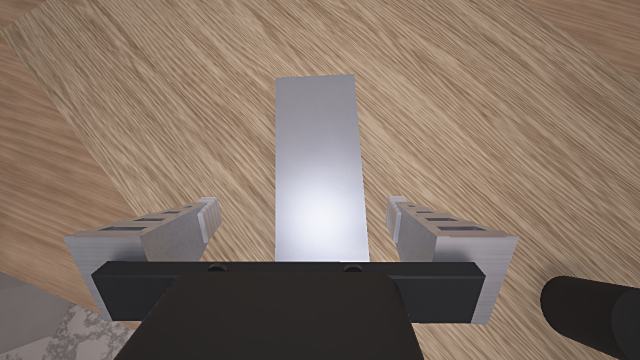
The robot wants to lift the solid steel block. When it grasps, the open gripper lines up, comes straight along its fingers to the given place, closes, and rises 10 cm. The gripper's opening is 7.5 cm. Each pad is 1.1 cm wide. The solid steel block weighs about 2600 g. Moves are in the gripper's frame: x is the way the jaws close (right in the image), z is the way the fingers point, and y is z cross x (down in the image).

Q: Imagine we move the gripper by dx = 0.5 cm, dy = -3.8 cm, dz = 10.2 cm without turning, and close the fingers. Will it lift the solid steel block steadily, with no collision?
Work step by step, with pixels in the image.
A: Open fingertips: [270, 103] and [365, 102]
Their height above the table: 2.6 cm
Way in: clear.
The fingers overlap it by 1.9 cm from their tips.
Width at the pads: 5.9 cm
Once gripped, the pads press on it head-on.
Weight: about 2600 g
Center of mass: [319, 175]
That's more twist than the pads can resist.
Answer: No
